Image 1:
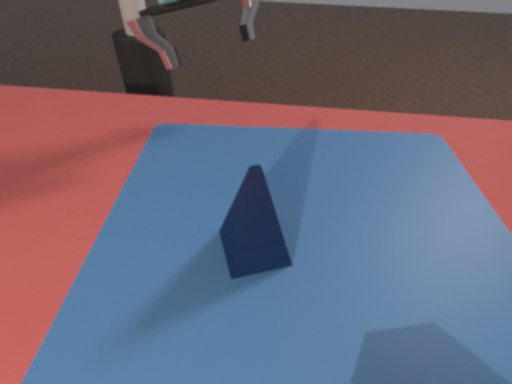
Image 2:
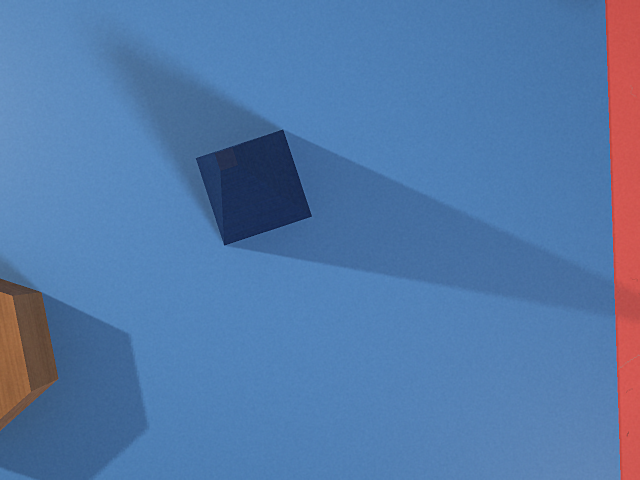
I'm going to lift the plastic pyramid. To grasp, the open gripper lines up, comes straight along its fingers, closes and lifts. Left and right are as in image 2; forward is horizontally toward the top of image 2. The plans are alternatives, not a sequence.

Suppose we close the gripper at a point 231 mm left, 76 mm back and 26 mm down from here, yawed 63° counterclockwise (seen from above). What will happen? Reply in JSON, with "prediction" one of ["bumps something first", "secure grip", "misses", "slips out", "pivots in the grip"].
{"prediction": "bumps something first"}

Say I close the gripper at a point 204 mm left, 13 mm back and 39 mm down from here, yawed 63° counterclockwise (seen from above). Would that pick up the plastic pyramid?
No

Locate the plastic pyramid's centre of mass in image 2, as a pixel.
[247, 181]
